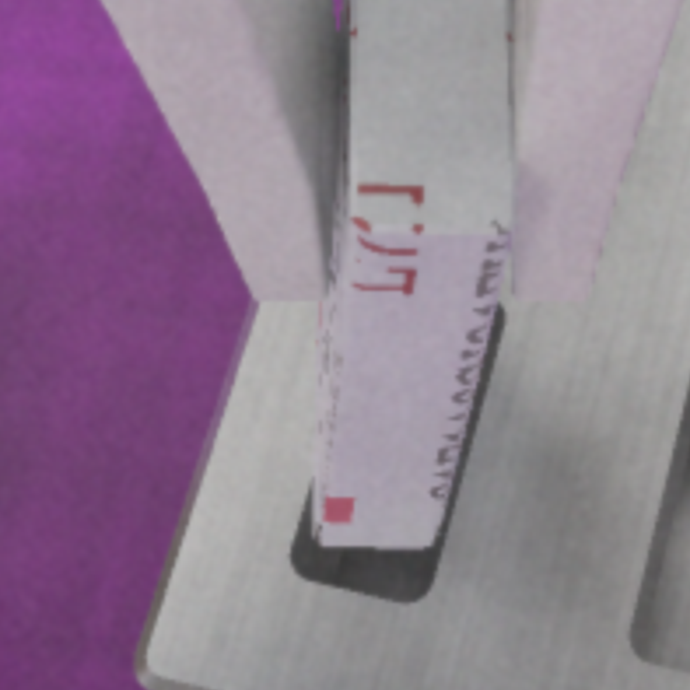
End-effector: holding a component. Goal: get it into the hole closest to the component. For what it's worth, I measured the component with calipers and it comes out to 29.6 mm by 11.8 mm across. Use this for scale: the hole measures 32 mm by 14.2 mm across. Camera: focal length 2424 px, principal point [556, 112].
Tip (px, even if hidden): [375, 401]
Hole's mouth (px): [400, 434]
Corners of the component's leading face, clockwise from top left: [320, 266], [429, 268], [433, 544], [318, 543]
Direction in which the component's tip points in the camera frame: [-0.13, 0.48, 0.87]
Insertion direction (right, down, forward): [0.04, 0.44, 0.90]
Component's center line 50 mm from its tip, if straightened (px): [307, 191]
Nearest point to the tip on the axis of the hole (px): [397, 426]
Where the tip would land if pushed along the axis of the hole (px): [378, 409]
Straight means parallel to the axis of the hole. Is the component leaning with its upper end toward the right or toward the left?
Its upper end is leaning toward the right.
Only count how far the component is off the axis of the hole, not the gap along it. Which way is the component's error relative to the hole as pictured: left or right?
Left
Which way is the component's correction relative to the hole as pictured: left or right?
Right
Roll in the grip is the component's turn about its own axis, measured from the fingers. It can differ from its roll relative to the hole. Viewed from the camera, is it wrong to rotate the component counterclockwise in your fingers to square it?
Yes
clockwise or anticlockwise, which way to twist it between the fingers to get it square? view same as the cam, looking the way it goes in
clockwise
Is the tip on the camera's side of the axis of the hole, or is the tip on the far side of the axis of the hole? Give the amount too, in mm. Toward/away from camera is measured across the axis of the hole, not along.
Far side, 3.1 mm
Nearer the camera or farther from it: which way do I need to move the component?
Nearer the camera.
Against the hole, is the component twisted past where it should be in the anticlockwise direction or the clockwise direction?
anticlockwise
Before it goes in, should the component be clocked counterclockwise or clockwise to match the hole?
clockwise
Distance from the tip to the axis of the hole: 3.4 mm
